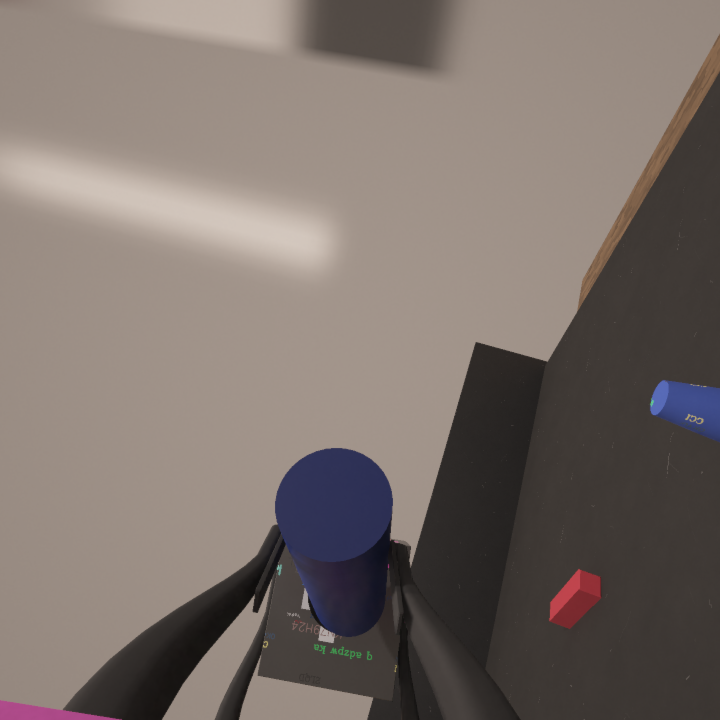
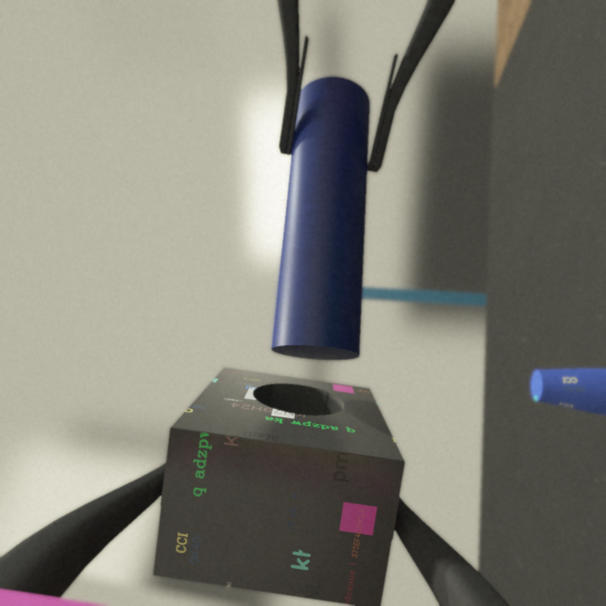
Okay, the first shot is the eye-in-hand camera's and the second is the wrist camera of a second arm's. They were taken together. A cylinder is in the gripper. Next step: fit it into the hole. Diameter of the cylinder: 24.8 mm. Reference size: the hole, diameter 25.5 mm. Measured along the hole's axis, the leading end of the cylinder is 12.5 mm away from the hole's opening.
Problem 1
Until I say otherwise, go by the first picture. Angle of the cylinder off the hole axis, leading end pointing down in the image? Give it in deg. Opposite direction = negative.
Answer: +21.2
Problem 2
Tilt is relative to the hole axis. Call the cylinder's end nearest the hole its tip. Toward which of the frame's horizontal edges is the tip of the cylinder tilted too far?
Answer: Toward the bottom edge
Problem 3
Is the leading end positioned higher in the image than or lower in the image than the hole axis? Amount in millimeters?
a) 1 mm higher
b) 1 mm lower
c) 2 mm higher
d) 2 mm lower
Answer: c
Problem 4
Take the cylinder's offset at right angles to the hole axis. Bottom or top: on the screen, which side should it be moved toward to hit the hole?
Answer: bottom
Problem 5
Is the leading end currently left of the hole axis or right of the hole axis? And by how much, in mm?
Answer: Right, 3 mm
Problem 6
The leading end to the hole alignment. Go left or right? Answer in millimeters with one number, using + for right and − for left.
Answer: -3
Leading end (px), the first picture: x=349, y=596
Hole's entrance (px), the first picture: x=342, y=595
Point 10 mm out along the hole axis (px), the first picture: x=340, y=600
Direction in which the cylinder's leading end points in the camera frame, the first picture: [0.02, 0.62, 0.78]
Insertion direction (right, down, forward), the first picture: [0.02, 0.29, 0.96]
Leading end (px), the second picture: x=315, y=353
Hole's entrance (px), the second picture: x=298, y=397
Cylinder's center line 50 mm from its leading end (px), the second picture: x=326, y=194
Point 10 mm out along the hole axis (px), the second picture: x=303, y=362
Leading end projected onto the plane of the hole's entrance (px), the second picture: x=308, y=396
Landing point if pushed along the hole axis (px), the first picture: x=350, y=590
